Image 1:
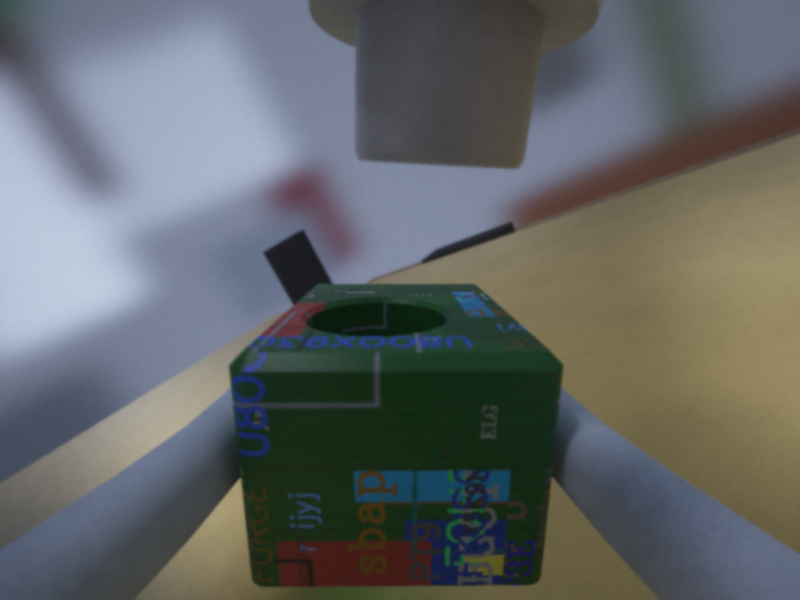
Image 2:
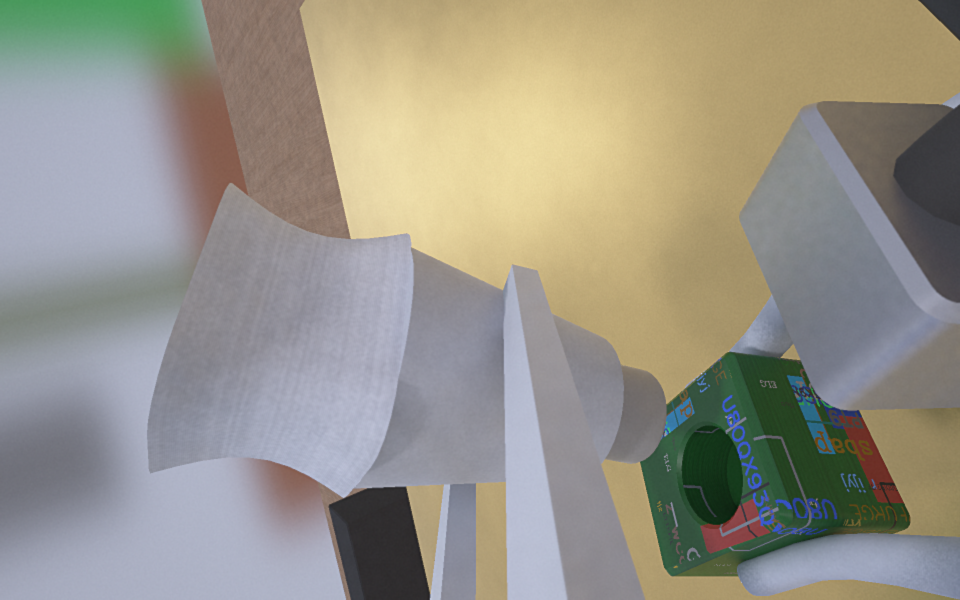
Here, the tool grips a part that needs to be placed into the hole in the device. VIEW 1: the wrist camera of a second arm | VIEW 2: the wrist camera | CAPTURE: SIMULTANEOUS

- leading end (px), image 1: (437, 164)
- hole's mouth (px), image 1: (377, 313)
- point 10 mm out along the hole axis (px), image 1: (376, 251)
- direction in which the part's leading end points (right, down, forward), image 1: [-0.05, 0.94, 0.34]
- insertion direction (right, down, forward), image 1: [0.00, 0.97, 0.22]
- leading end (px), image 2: (637, 416)
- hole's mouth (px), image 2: (707, 473)
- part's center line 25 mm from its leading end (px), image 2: (537, 395)
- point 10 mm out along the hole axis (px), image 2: (669, 471)
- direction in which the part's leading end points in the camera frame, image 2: [0.91, 0.24, 0.33]
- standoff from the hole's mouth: 22 mm
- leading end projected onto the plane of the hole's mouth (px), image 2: (720, 423)
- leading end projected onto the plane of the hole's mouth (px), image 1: (433, 331)

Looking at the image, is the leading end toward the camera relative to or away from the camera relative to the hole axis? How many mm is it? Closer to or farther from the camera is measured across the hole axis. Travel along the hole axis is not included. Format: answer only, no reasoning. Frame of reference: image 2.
5 mm toward

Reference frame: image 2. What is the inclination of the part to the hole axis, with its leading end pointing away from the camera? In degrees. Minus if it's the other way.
5

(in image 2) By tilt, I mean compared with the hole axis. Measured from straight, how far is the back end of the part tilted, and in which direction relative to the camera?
5°, toward the camera

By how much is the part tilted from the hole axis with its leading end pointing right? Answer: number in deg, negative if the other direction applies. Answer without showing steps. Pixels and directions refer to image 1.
-3
